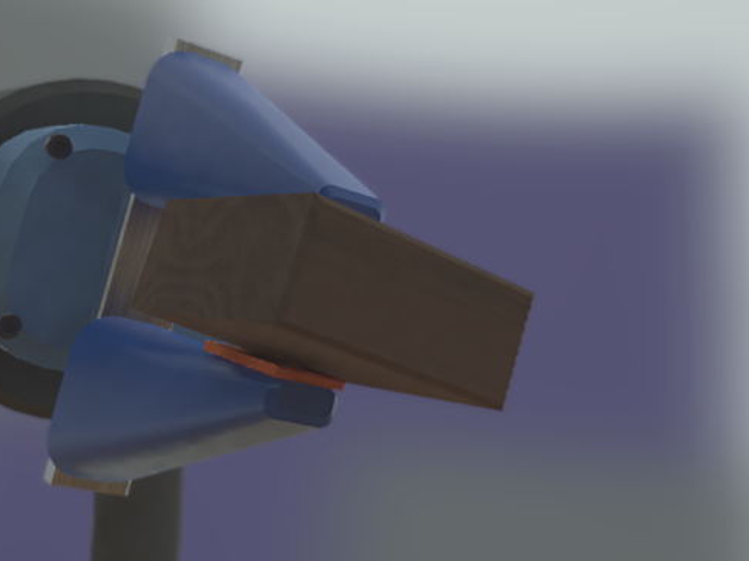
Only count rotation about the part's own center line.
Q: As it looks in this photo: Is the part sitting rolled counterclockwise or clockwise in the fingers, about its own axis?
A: Clockwise
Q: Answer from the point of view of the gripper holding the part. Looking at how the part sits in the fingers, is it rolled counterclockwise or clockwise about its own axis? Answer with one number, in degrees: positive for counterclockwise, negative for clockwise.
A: +6
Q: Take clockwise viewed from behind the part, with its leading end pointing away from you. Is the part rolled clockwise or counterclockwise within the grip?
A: Counterclockwise
